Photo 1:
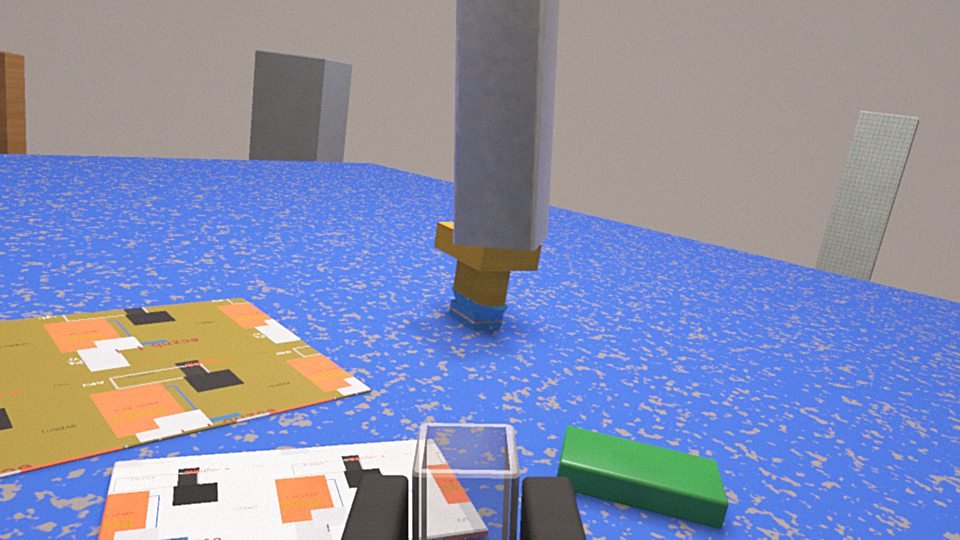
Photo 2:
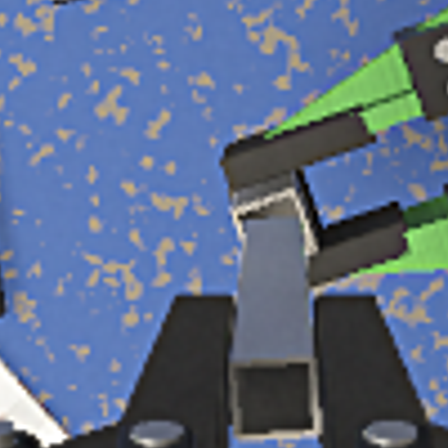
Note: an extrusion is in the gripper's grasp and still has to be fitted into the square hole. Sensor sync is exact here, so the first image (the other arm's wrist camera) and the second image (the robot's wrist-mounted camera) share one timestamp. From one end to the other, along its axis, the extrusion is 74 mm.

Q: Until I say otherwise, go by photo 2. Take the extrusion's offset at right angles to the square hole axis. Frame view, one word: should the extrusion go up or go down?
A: down

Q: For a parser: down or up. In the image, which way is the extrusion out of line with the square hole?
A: up

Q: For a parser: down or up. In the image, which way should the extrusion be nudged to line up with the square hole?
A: down

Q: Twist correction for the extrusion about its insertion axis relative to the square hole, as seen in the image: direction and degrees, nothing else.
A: counterclockwise 16°

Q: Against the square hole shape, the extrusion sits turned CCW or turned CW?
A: CW

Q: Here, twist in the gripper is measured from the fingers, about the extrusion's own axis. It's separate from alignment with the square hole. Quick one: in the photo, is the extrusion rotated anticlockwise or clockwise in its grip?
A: It's rotated anticlockwise in its grip.
